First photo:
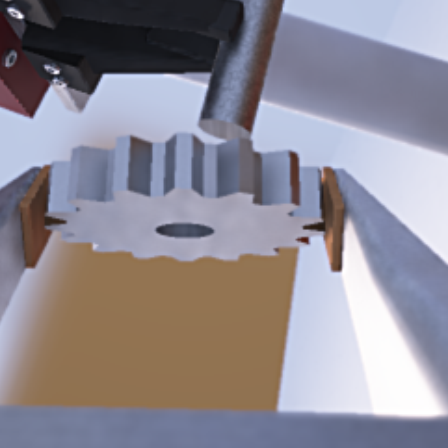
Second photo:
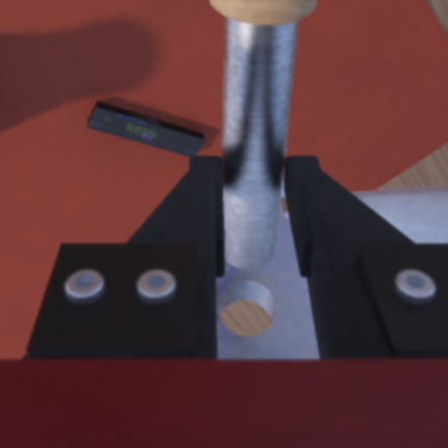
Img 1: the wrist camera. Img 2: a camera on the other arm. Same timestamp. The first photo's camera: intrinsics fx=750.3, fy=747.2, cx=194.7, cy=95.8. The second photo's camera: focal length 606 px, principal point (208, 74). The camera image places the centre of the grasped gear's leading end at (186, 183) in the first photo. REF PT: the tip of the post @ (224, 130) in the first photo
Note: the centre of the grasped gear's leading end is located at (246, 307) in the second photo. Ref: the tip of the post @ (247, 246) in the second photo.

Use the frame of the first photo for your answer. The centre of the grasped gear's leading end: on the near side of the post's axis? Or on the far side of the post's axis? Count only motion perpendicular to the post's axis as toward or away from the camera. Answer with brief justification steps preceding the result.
The first photo: leading end at (186, 183), post at (224, 130)
The second photo: leading end at (246, 307), post at (247, 246)
Let g be the gap along the axis, d the offset away from the first photo's camera, and s the offset to the right in the first photo
s ≈ -5.1 mm
In the first photo it looks 13.2 mm out along the axis: 0.94 g + 0.34 d + 0.01 s = 13.2
In the second photo it looks 0.7 mm across the axis (right is positive): -0.96 d - 0.28 s = 0.7
Solving: g = 13.8 mm, d = 0.8 mm
Answer: Far side

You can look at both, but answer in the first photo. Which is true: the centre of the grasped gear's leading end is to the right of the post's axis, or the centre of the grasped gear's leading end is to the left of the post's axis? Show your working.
Leading end at (186, 183), post at (224, 130)
Gap along the axis ≈ 13.7 mm
Pushed straight on, it lands at (201, 125)
Its miss has a component of 22.9 px left
Scale that way ≈ 4.48 px/mm
Offset = 22.9 / 4.48 = 5.1 mm
Answer: Left

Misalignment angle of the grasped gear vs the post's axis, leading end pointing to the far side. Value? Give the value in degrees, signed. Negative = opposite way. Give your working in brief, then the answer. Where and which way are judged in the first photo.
Leading end at (186, 183)
10 mm back along its center line: (184, 228)
If it were straight, that would be at (174, 227)
The difference has a component of 0.5 px to the near side
At about 0.96 px/mm, that's 0.5 / 0.96 = 0.5 mm
Its tail end leans asin(0.5 / 10) = 3° that way, so its leading end points to the far side
Answer: +3
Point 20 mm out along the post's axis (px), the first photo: (201, 216)
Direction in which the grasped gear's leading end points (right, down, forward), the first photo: [0.02, -0.91, 0.42]
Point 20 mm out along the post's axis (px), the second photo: (243, 305)
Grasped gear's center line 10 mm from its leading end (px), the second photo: (245, 325)
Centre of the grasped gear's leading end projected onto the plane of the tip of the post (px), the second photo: (249, 265)
